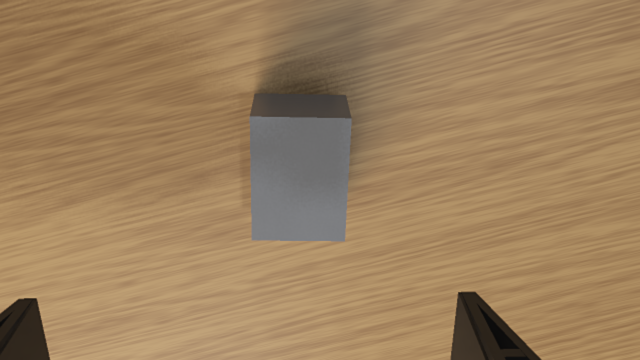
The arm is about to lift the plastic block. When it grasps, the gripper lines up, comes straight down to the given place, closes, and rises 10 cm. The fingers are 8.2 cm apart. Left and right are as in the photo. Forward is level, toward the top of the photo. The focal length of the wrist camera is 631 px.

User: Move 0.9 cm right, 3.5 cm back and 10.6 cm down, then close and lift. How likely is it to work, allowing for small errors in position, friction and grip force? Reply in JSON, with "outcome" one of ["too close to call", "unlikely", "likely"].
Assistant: {"outcome": "likely"}
